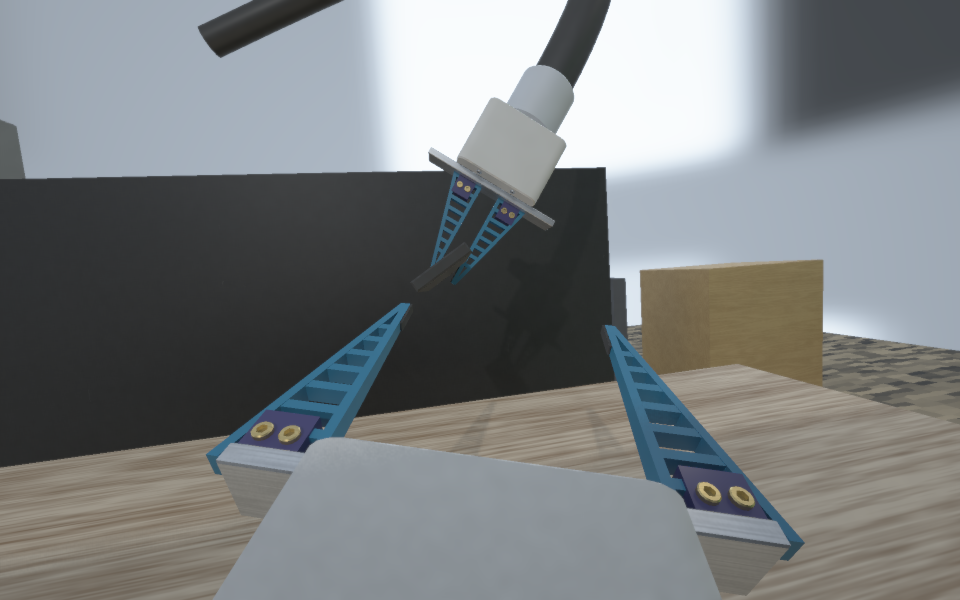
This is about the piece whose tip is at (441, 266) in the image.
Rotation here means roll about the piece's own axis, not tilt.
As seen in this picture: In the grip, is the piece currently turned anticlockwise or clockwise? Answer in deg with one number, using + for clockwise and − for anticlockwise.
+24
